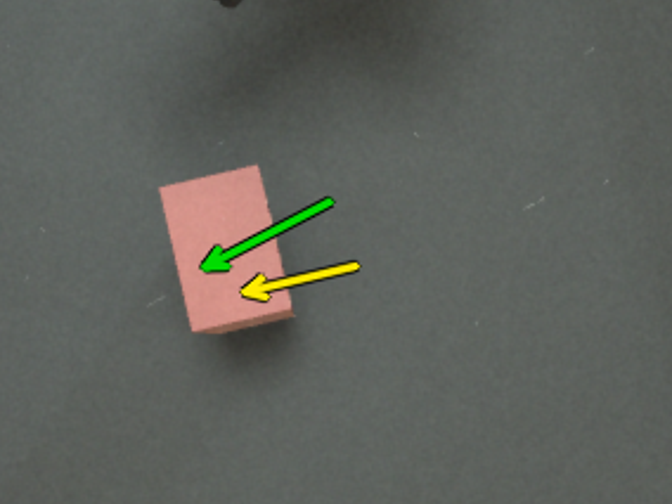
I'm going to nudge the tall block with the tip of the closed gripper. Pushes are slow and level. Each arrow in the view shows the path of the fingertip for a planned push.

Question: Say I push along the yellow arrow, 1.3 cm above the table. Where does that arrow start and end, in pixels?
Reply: From (355, 266) to (245, 292)

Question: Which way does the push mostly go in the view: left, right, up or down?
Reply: left

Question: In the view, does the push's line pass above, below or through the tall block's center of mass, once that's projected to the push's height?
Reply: Below it

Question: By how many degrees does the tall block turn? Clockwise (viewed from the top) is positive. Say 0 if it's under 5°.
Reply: 31
